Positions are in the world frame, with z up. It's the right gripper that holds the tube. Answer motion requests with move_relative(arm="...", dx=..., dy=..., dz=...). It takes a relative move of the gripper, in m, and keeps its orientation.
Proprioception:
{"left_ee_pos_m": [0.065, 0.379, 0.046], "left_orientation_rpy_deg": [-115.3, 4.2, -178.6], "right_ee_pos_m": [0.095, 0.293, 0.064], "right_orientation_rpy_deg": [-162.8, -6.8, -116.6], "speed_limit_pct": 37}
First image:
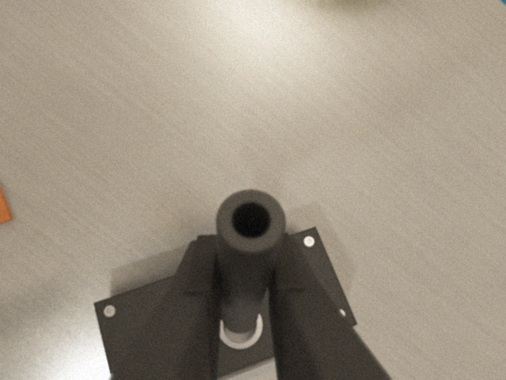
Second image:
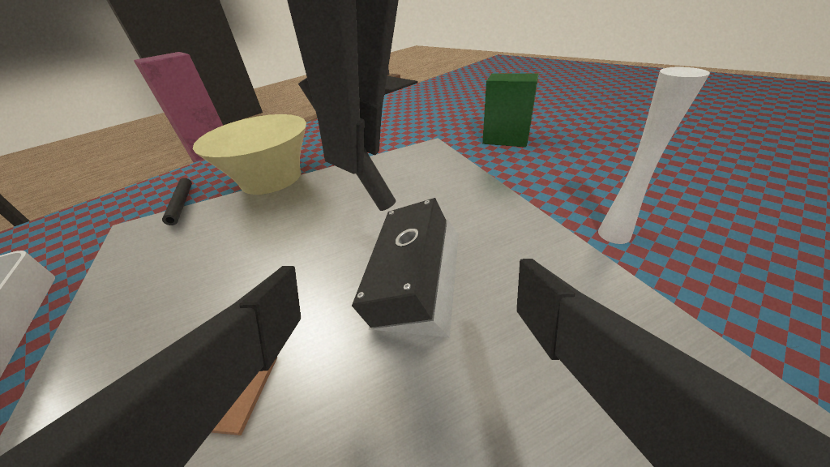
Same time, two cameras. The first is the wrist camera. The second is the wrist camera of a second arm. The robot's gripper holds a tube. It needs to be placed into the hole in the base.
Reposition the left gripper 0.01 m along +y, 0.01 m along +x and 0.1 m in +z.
move_relative(arm="left", dx=0.010, dy=0.010, dz=0.100)
